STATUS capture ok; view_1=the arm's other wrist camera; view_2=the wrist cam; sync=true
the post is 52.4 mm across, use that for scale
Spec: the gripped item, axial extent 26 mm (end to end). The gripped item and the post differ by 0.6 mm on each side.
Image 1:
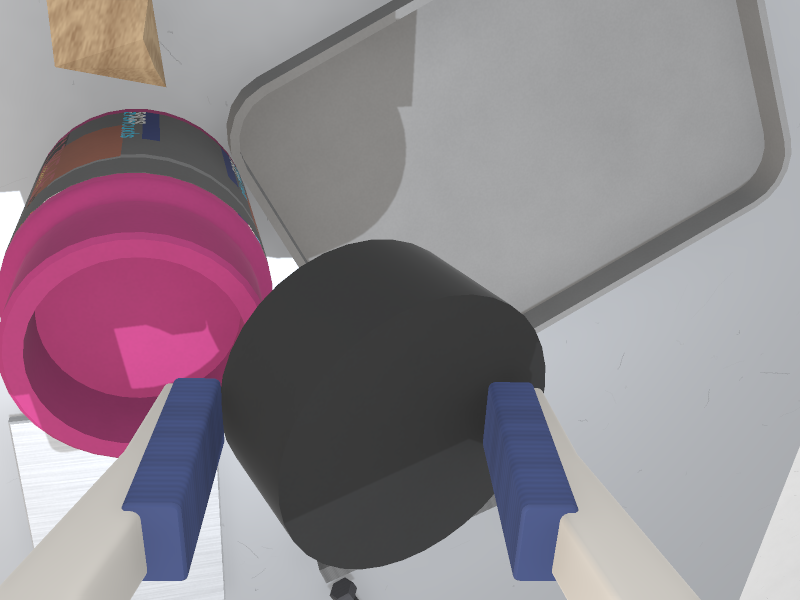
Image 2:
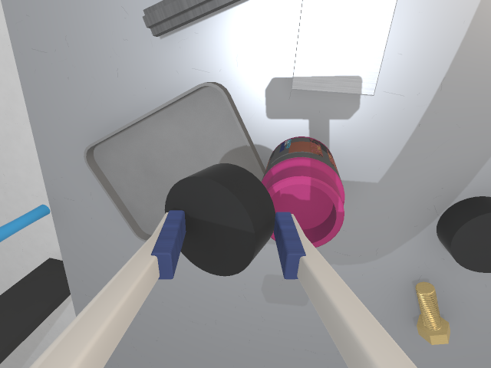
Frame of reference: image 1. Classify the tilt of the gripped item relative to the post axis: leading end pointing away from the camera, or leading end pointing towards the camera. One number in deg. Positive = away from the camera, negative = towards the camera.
-4
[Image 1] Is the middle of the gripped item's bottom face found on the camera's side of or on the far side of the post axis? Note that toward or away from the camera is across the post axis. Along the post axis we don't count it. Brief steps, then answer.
Image 1: leading end at (353, 370), post at (140, 355)
Image 2: leading end at (231, 209), post at (300, 215)
Let g be the gap along the axis, d the offset away from image 1's camera, and s the offset to the right in image 1
s ≈ 41.2 mm
In image 1 it looks 2.7 mm out along the axis: 0.5 g + 0.84 d - 0.21 s = 2.7
In image 2 it looks -2.7 mm out along the axis: 0.5 g - 0.87 d + 0.01 s = -2.7
Solving: g = 8.5 mm, d = 8.5 mm
Final answer: far side
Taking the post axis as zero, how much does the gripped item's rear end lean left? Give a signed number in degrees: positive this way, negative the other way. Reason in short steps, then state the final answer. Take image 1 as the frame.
Leading end at (353, 370)
20 mm back along its center line: (406, 421)
If it were straight, that would be at (377, 426)
The difference has a component of 30.7 px right
At about 5.29 px/mm, that's 30.7 / 5.29 = 5.8 mm
Its rear end leans asin(5.8 / 20) = 17° that way, so its leading end points left
Final answer: -17
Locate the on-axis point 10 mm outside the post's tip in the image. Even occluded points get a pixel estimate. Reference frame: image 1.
(139, 382)
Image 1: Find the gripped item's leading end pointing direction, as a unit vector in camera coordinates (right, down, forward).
[-0.54, -0.42, 0.73]
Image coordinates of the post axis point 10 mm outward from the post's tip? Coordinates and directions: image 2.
(300, 224)
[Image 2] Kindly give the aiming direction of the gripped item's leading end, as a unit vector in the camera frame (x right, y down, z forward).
[0.47, -0.32, 0.82]
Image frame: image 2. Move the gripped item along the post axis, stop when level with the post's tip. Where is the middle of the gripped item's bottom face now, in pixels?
(234, 202)
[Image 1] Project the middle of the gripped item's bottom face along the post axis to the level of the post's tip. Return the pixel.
(344, 349)
